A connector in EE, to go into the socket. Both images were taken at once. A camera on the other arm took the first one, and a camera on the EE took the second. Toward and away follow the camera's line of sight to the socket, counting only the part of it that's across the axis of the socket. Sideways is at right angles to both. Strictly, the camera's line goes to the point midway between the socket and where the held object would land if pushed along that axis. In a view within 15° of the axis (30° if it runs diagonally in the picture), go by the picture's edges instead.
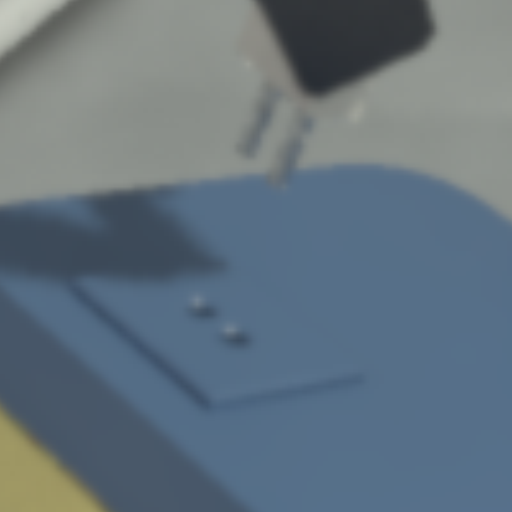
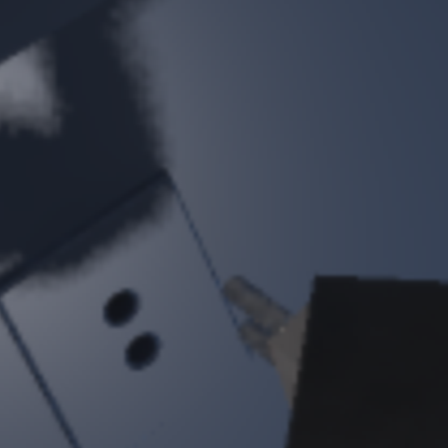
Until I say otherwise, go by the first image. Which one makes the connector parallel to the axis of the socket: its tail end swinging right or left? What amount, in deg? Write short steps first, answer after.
Tip at [260, 167]
10 mm back along its center line: [302, 67]
If it were straight, that would be at [281, 60]
The difference has a component of 22.0 px right
At about 11.63 px/mm, that's 22.0 / 11.63 = 1.9 mm
Its tail end leans asin(1.9 / 10) = 11° that way, so its tip points left
Answer: 11° left
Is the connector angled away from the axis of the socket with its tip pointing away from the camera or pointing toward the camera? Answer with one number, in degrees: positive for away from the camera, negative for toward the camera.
0
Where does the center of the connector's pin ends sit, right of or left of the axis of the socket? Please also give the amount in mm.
1.0 mm right
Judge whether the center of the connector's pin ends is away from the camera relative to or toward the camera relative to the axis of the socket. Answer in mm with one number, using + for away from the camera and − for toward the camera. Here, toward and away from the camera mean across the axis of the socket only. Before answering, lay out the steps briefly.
The first image: tip at [260, 167], socket at [217, 322]
The second image: tip at [240, 308], socket at [132, 329]
Let g be the gap along the axis, d the offset away from the first image's camera, and s the offset to the right in the first image
s ≈ 1.0 mm
In the first image it looks 14.2 mm out along the axis: 0.89 g + 0.45 d = 14.2
In the second image it looks 7.0 mm across the axis (right is positive): 0.79 d + 0.61 s = 7.0
Solving: g = 11.9 mm, d = 8.1 mm
Answer: 8.1
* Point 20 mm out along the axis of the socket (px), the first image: [259, 111]
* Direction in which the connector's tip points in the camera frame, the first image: [-0.40, 0.75, 0.53]
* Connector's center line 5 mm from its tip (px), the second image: [282, 339]
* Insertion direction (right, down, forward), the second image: [-0.55, -0.24, 0.80]
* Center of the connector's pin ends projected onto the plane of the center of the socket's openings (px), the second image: [170, 240]
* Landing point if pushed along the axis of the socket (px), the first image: [236, 286]
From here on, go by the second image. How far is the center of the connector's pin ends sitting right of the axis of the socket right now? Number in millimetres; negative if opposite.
7.2
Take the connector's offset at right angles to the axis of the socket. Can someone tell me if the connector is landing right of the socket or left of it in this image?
It's landing right of it.
